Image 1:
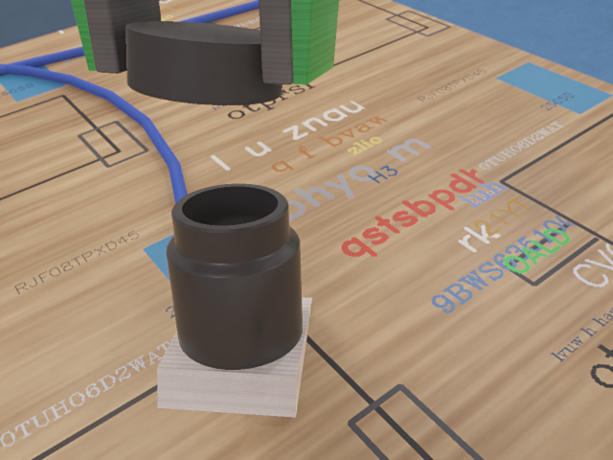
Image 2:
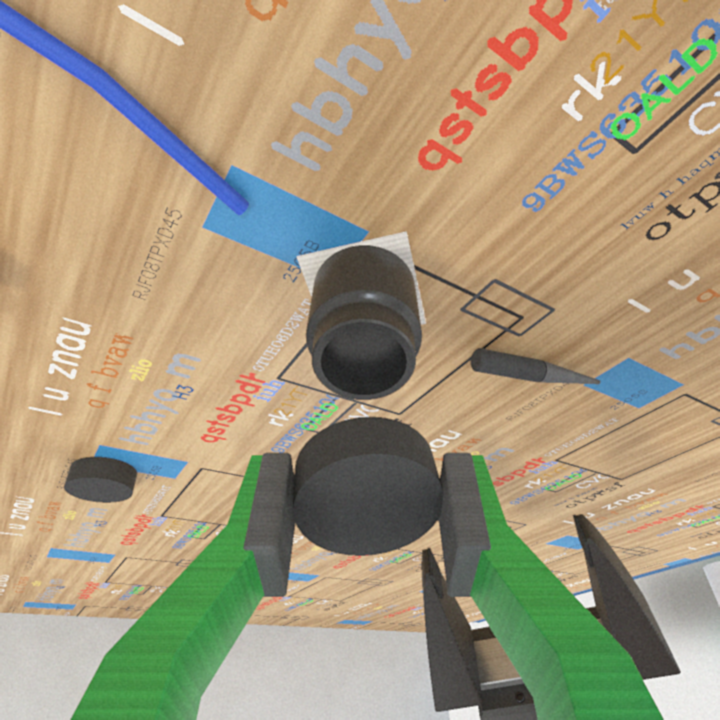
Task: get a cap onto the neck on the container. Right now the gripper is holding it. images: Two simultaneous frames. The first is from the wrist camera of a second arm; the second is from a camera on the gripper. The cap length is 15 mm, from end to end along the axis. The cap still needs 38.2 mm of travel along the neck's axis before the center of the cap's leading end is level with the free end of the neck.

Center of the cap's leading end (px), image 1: (206, 87)
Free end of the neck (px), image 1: (230, 204)
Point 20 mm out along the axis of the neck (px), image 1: (225, 142)
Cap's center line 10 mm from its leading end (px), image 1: (207, 49)
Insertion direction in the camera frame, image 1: [0.02, 0.89, 0.45]
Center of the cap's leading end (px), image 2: (364, 469)
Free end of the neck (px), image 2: (363, 363)
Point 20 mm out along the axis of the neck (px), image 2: (363, 404)
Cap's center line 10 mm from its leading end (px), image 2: (367, 495)
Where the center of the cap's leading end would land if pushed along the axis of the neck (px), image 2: (365, 382)
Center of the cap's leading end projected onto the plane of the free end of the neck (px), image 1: (218, 216)

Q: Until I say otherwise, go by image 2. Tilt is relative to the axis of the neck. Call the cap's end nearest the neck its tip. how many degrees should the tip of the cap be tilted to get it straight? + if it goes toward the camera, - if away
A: +5°

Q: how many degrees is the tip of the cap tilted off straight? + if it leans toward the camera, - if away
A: -5°

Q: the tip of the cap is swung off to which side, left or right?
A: left

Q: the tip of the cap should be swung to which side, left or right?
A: right

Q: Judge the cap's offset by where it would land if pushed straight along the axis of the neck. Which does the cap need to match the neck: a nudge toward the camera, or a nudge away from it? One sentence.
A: It needs a nudge toward the camera.

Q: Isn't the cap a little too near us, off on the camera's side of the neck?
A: No

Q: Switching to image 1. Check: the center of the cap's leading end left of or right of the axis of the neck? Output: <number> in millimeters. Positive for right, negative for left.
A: -3.9

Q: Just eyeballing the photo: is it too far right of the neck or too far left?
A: It's too far left.
